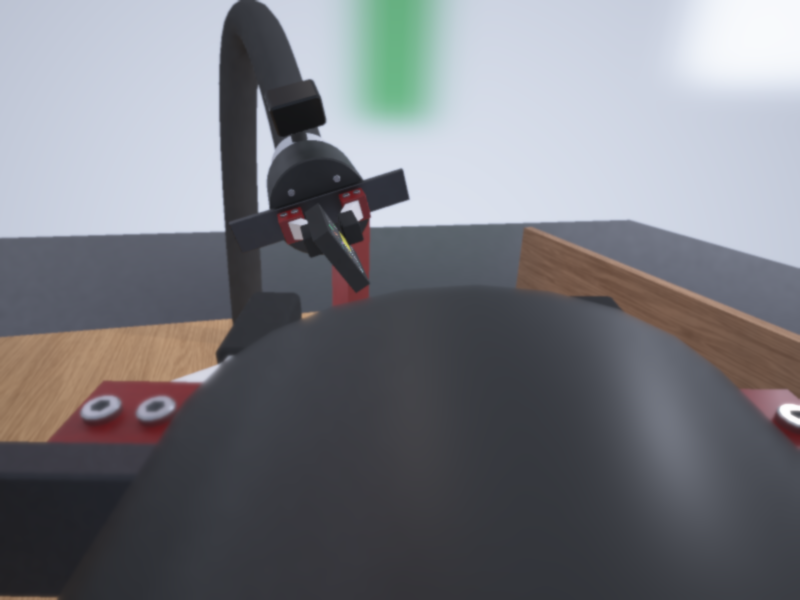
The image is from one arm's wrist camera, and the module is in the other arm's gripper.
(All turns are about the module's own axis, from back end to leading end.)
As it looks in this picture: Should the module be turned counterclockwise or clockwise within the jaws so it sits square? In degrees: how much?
clockwise, 19°
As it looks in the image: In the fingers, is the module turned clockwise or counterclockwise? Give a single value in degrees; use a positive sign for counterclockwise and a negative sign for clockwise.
19
